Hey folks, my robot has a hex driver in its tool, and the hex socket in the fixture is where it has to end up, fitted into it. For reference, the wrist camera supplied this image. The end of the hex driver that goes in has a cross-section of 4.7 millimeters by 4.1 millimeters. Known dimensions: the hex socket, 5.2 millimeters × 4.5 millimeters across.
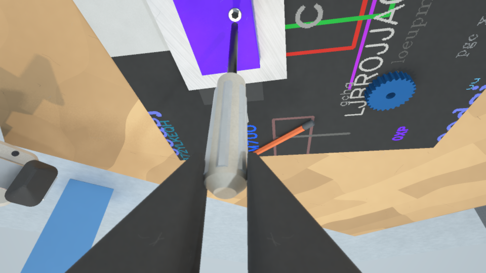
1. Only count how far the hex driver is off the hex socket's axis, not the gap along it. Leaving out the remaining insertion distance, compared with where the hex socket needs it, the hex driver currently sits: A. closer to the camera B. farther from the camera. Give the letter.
B

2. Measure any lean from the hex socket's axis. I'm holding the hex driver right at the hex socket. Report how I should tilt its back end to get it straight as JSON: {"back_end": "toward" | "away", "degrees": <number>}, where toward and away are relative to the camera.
{"back_end": "away", "degrees": 6}

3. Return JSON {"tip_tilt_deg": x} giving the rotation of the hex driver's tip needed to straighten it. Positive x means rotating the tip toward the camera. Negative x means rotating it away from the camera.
{"tip_tilt_deg": 6}

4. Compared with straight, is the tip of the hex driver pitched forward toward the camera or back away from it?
The tip is pitched back away from the camera.
